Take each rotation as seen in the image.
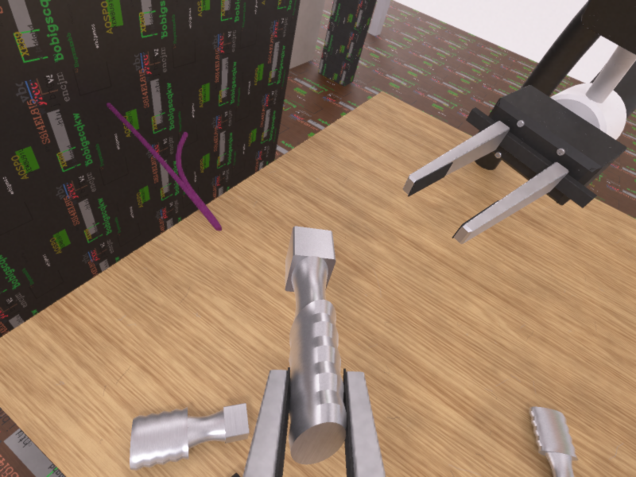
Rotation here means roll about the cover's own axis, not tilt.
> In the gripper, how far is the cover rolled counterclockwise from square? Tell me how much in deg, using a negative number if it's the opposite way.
-12
